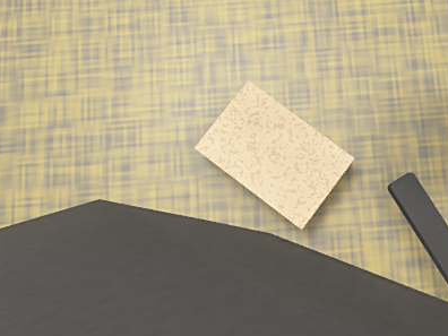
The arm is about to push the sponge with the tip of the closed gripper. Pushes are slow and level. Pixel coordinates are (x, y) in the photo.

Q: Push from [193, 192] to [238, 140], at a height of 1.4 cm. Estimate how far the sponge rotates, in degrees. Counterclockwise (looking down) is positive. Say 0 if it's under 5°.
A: -33
